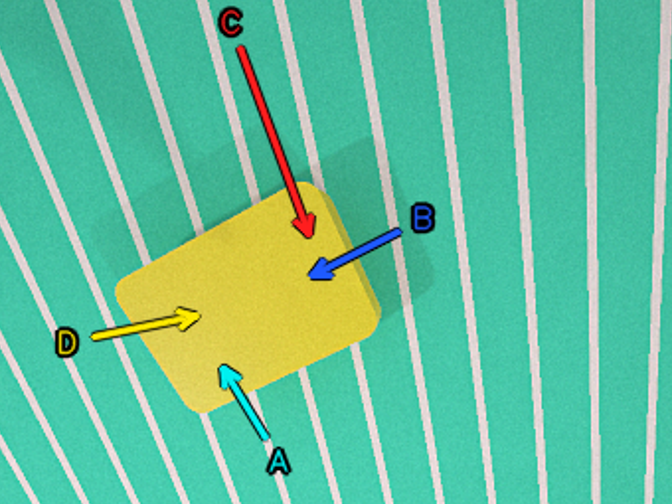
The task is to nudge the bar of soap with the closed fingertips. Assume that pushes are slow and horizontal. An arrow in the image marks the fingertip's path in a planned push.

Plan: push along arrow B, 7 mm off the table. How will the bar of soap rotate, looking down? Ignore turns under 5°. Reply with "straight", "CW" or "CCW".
straight
